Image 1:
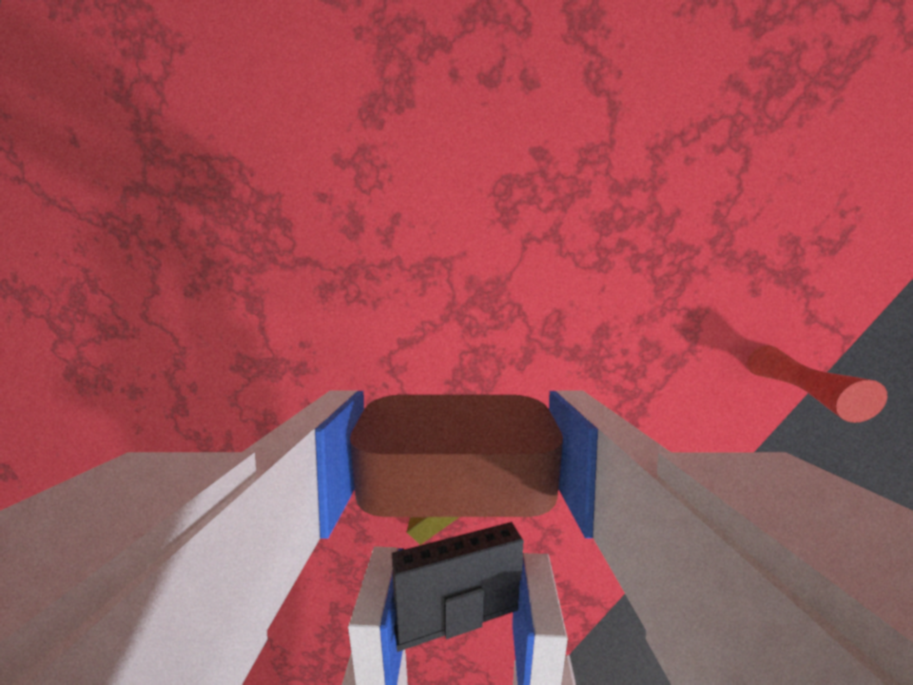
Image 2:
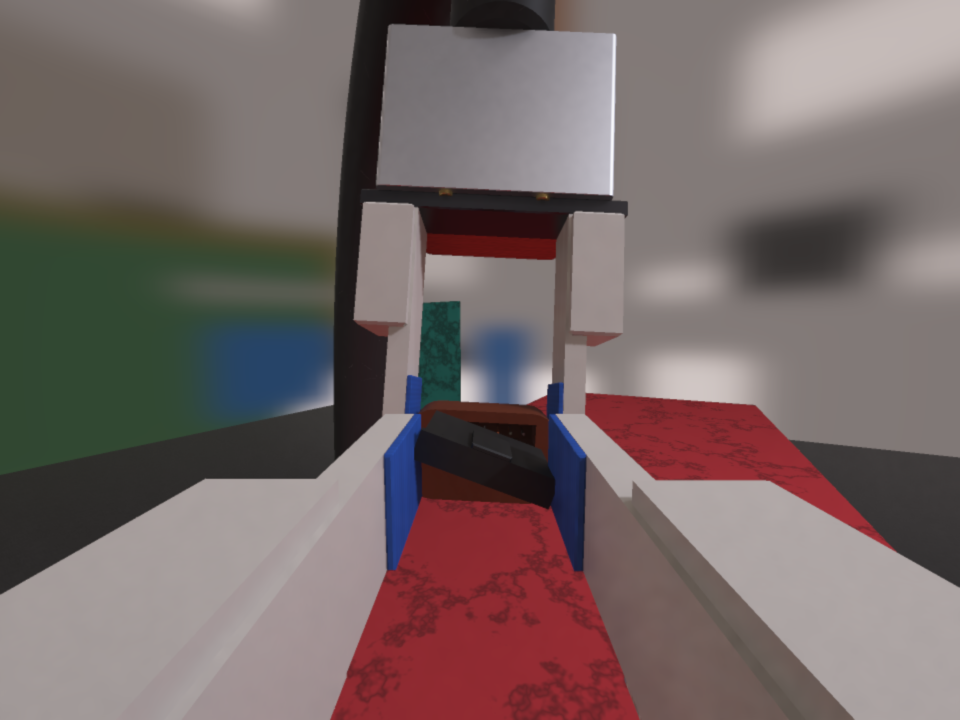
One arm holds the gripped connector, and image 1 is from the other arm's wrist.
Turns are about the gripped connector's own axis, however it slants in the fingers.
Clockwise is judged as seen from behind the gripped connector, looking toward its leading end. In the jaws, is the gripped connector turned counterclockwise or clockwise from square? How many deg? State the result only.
21 deg clockwise
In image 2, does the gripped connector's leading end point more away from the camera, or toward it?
Away
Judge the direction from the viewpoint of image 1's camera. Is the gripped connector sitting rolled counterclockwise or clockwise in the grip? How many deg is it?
21 deg counterclockwise
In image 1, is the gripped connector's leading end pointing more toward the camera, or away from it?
Toward
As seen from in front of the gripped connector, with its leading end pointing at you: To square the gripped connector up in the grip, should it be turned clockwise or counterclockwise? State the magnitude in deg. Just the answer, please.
21 deg clockwise
